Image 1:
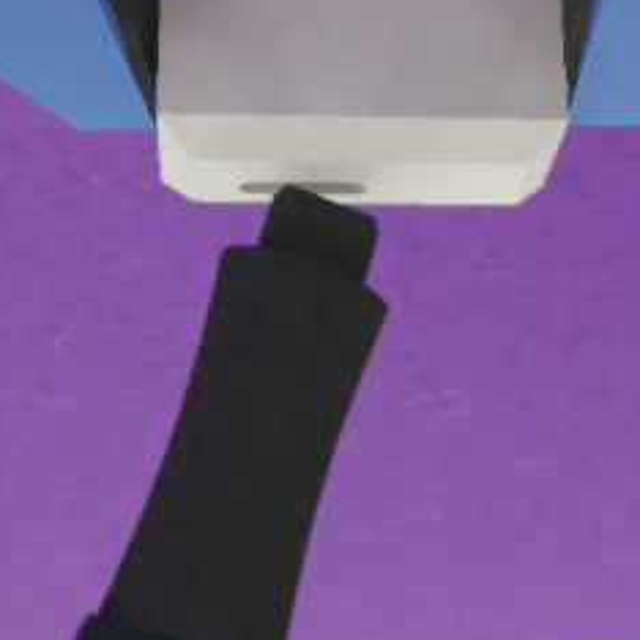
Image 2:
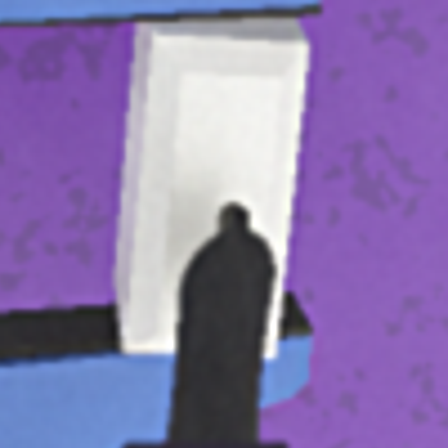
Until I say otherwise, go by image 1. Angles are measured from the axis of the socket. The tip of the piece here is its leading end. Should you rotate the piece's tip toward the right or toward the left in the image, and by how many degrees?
Toward the left, 16°
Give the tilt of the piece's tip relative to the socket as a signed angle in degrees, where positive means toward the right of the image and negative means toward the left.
+16°
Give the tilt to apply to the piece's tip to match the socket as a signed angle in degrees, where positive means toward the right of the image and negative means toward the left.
-16°
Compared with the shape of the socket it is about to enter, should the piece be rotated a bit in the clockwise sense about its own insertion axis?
No
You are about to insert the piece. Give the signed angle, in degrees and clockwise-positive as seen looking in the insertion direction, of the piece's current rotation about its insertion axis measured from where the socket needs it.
+12°
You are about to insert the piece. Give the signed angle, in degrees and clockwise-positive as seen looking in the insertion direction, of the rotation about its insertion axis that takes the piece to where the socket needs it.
-12°
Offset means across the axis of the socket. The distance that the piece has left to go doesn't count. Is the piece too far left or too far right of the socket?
right
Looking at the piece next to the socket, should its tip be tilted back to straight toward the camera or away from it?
Its tip should be tilted back toward the camera.
